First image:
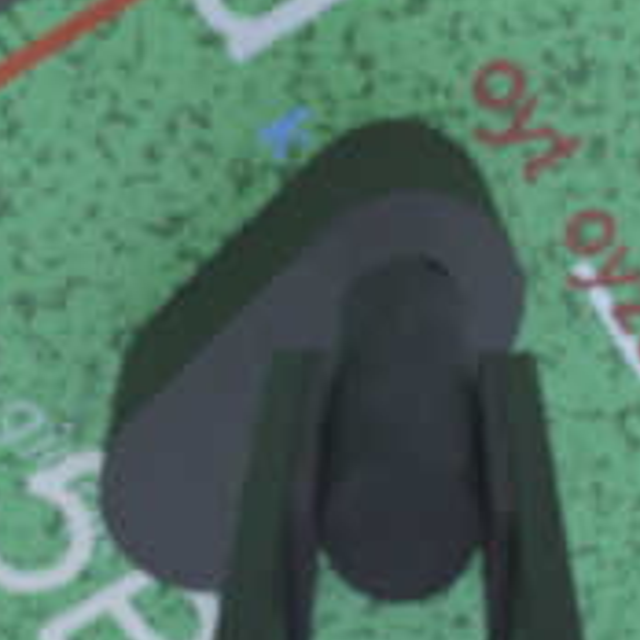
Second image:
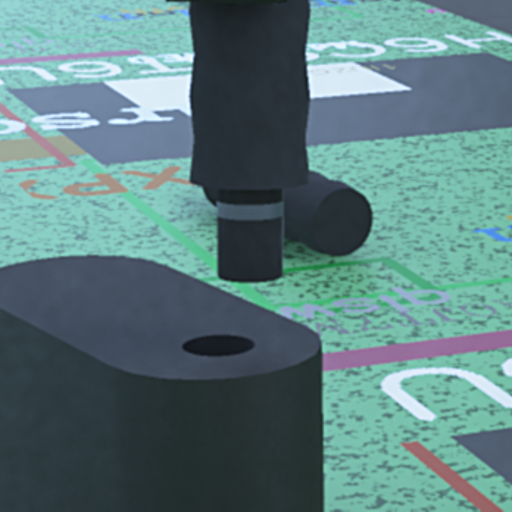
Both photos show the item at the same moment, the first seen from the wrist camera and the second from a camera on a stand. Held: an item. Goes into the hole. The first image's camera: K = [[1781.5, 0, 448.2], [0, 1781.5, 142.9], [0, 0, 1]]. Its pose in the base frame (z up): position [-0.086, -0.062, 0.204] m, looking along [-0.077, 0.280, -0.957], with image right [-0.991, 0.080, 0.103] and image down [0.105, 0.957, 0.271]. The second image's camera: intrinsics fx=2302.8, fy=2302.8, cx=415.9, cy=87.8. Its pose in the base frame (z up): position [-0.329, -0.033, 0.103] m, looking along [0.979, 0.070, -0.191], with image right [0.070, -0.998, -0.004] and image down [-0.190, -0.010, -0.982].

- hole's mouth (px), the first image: (415, 290)
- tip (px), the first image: (403, 286)
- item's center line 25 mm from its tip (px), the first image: (402, 388)
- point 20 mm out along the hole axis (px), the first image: (434, 365)
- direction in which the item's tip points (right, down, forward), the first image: [-0.02, -0.27, 0.96]
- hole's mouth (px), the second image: (218, 345)
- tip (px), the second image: (250, 277)
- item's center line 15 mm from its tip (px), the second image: (249, 137)
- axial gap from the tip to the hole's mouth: 7.1 mm
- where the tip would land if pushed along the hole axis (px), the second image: (251, 341)
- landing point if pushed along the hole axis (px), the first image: (398, 262)
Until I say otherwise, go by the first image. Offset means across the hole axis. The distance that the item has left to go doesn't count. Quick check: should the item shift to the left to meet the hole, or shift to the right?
It should shift to the right.
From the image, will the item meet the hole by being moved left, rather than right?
No
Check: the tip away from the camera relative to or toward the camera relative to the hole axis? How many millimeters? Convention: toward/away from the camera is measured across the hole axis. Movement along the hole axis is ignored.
toward, 3.4 mm
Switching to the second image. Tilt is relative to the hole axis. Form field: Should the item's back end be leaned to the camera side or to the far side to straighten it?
The back end should be leaned 5° to the camera side.
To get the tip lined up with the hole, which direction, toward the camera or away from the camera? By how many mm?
toward, 1.0 mm
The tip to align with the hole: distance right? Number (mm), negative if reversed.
-3.5
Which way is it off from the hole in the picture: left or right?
Right
